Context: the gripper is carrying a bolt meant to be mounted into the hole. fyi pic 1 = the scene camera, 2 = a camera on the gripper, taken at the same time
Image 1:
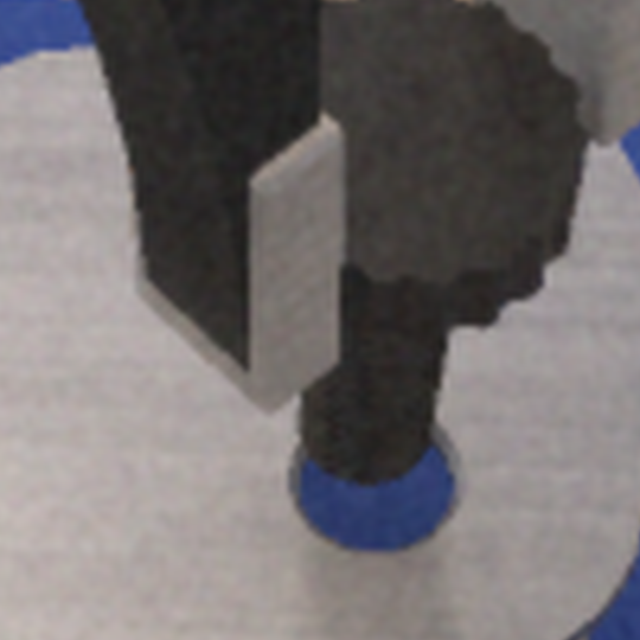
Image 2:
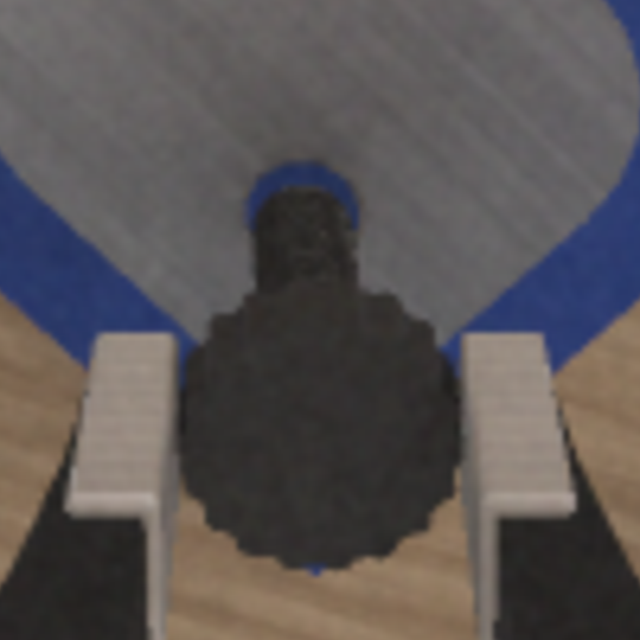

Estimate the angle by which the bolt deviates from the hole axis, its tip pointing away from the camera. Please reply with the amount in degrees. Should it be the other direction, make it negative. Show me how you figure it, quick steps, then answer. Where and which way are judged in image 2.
If it were straight, the bolt would be seen about 24° from end-on
It's seen about 27° from end-on
Its tail end leans 27 - 24 = 3° away from the camera, so its tip points towards the camera
So: -3
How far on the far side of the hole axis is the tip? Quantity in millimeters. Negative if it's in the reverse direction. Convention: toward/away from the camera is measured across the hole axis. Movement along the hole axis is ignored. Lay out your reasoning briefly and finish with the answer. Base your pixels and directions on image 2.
Image 2: tip at (302, 227), hole at (302, 218)
Image 1: tip at (364, 429), hole at (376, 478)
Let g be the gap along the axis, d the offset away from image 2's camera, and s the offset to the right in image 2
s ≈ 0.0 mm
In image 2 it looks 0.7 mm out along the axis: 0.4 g + 0.92 d = 0.7
In image 1 it looks 2.8 mm out along the axis: 0.51 g - 0.63 d + 0.58 s = 2.8
Solving: g = 4.2 mm, d = -1.1 mm
So: -1.1
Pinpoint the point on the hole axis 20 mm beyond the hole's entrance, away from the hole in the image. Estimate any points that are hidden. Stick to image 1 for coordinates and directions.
(378, 294)
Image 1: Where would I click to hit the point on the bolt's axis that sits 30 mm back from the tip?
(406, 148)
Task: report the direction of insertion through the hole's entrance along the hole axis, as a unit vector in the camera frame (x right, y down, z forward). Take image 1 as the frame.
[0.03, 0.47, 0.88]
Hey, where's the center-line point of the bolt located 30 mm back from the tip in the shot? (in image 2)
(320, 435)
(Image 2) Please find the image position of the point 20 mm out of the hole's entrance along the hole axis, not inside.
(301, 330)
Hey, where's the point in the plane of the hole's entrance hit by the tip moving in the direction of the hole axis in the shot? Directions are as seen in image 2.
(302, 205)
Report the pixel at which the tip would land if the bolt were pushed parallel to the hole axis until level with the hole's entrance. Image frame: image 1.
(364, 467)
